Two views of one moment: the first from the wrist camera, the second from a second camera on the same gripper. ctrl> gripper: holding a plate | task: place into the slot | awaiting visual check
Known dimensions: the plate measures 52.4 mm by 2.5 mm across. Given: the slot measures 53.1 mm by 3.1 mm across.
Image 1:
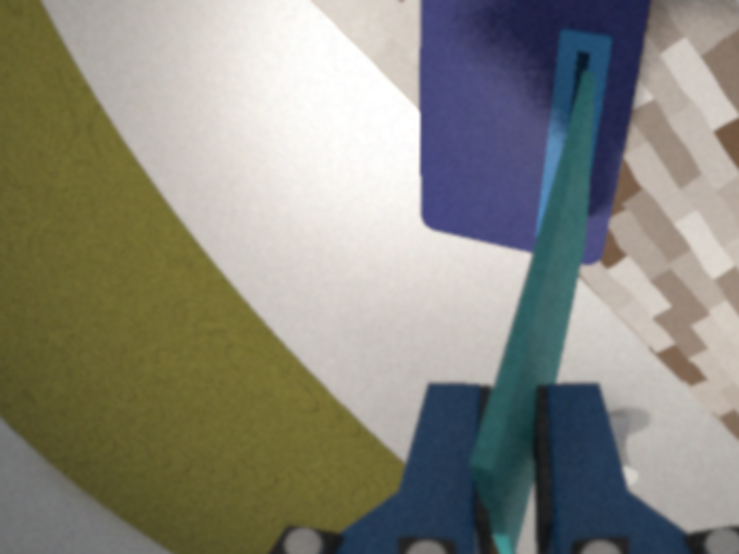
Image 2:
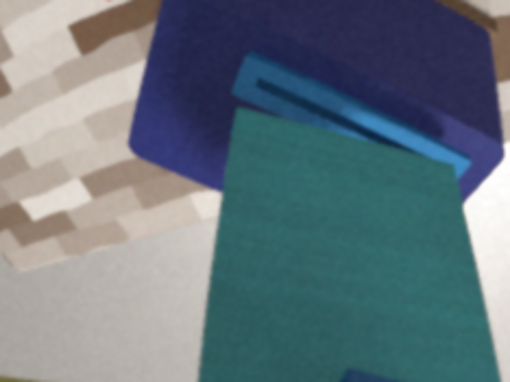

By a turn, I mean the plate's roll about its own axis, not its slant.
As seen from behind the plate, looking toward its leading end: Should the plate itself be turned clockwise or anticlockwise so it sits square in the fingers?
Clockwise

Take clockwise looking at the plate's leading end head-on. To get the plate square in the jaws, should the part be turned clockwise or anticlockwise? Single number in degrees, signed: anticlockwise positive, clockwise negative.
2

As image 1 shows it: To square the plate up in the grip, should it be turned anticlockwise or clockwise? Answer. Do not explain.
Clockwise

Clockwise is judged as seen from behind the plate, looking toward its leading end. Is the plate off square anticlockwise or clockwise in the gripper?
Anticlockwise
